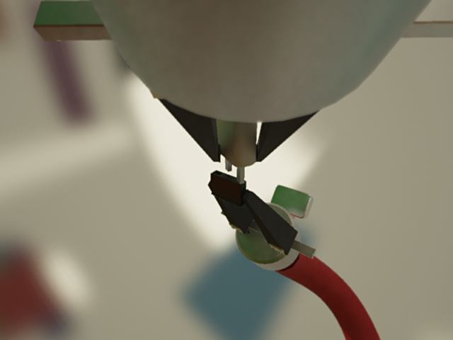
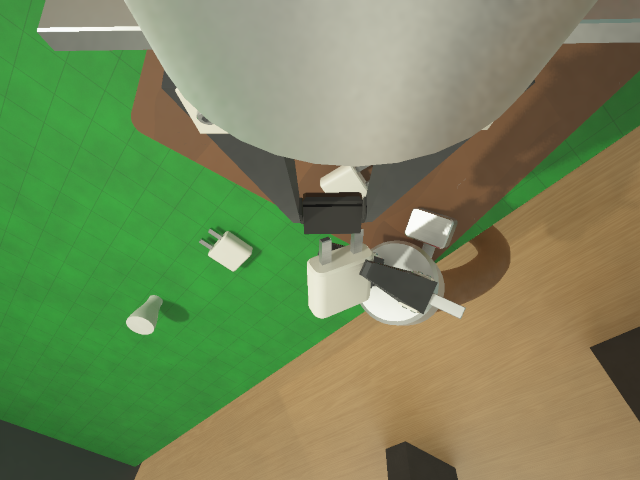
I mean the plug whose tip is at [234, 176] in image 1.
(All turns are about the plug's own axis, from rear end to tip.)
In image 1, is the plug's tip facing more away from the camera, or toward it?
away
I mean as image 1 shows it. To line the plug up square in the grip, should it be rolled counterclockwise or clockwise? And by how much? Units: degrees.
clockwise, 26°
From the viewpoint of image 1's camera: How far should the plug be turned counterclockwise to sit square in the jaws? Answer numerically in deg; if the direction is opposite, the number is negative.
-26
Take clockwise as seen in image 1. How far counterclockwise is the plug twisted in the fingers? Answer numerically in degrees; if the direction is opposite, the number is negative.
26
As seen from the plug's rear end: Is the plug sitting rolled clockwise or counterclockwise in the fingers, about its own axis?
counterclockwise
